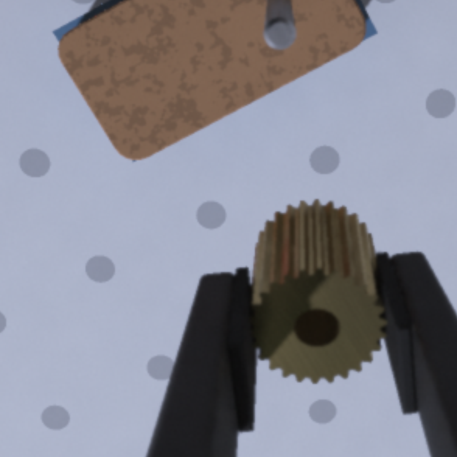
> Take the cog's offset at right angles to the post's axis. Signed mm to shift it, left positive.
2.4 mm
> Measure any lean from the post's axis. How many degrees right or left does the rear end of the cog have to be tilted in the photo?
3° right.
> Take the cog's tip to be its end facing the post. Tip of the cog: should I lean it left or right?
Left.
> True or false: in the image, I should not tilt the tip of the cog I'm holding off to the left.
False
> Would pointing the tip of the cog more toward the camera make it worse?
Yes
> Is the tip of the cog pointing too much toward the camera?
Yes
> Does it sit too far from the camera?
Yes.
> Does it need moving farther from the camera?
No.
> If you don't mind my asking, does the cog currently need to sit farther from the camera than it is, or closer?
closer
